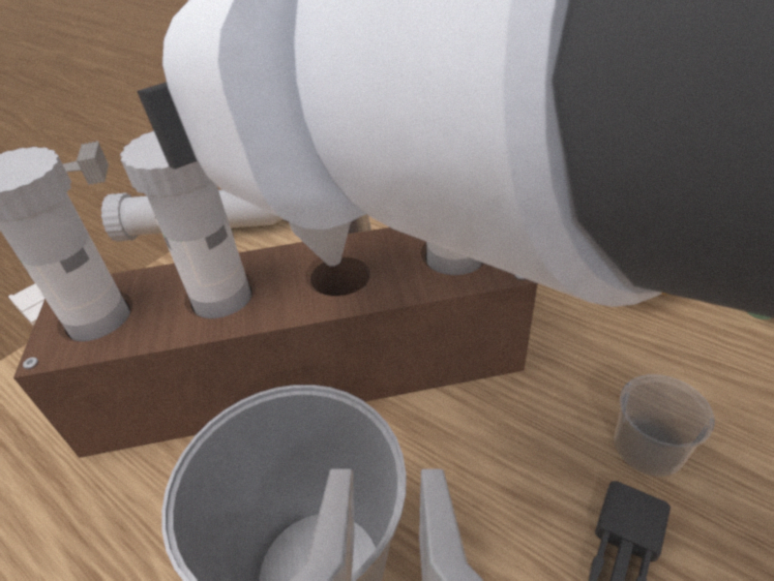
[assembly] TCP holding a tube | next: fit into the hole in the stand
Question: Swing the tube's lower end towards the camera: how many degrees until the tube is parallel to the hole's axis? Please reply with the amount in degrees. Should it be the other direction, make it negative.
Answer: 1.8
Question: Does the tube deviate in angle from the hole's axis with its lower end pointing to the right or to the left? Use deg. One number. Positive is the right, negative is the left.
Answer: 5.0
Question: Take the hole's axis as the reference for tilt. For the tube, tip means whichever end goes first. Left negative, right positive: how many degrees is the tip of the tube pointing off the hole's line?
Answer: 5.0°
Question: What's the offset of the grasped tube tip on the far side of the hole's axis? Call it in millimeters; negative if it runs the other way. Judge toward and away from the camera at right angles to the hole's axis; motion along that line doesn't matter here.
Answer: -4
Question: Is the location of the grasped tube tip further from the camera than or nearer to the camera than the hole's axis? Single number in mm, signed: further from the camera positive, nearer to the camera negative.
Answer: -4
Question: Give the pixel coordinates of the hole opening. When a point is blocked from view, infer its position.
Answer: (339, 272)
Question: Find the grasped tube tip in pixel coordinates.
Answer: (333, 260)
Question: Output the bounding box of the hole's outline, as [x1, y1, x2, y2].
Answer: [309, 253, 369, 292]
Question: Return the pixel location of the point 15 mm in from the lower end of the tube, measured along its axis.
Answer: (325, 234)
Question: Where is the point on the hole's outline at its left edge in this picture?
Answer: (309, 277)
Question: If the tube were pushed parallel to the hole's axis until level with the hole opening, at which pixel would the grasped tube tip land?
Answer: (336, 278)
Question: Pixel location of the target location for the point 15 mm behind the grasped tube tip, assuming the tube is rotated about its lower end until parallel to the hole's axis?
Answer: (328, 232)
